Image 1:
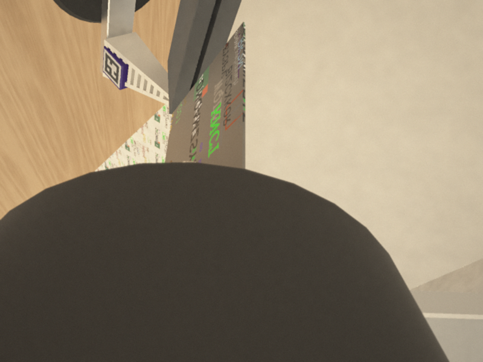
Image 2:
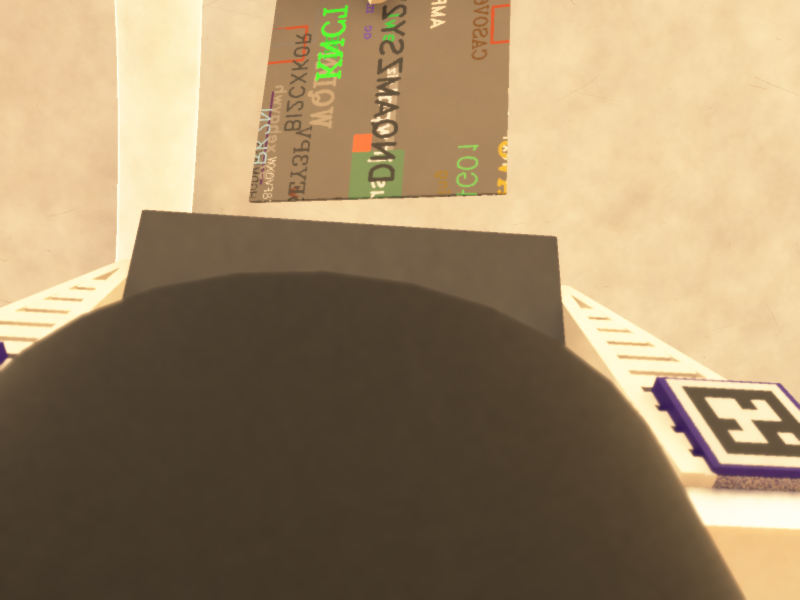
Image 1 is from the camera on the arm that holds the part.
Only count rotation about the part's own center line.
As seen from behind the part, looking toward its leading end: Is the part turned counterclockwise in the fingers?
no
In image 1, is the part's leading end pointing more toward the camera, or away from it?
away
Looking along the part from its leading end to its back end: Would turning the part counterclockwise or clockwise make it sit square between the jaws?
clockwise
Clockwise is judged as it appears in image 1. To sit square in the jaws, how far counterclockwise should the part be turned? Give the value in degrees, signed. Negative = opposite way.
+30
